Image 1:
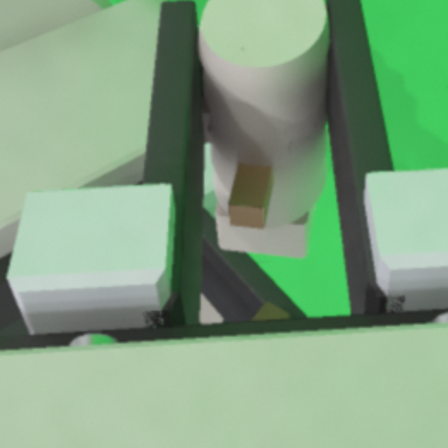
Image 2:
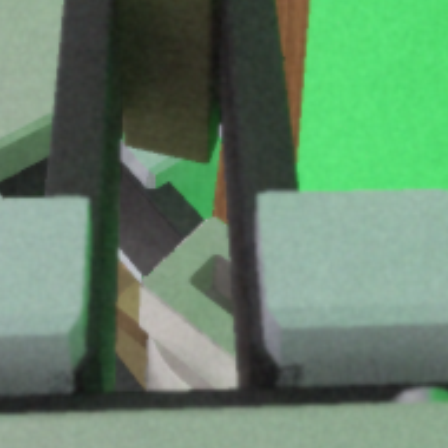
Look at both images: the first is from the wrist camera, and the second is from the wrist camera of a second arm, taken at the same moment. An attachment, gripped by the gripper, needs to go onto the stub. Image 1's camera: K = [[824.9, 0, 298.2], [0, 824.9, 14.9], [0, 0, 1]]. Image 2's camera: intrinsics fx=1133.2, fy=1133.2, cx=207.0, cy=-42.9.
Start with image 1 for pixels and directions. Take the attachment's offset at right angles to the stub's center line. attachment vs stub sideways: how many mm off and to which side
1.5 mm, right

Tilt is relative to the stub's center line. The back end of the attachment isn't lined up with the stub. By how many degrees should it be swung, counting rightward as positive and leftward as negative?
+2°

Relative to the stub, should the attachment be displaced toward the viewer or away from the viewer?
Toward the viewer

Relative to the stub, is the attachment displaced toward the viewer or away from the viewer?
Away from the viewer

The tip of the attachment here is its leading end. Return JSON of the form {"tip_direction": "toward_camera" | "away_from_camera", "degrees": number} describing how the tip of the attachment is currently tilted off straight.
{"tip_direction": "away_from_camera", "degrees": 3}

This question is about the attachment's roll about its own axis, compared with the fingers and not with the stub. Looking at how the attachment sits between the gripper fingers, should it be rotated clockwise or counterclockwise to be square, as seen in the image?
Counterclockwise

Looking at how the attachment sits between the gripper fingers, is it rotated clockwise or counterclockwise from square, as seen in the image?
Clockwise

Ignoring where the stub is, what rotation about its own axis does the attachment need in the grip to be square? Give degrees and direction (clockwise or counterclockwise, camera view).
12° counterclockwise

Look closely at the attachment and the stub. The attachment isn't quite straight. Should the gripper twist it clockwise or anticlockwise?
clockwise

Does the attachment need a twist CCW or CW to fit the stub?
It needs a 24° twist CW.
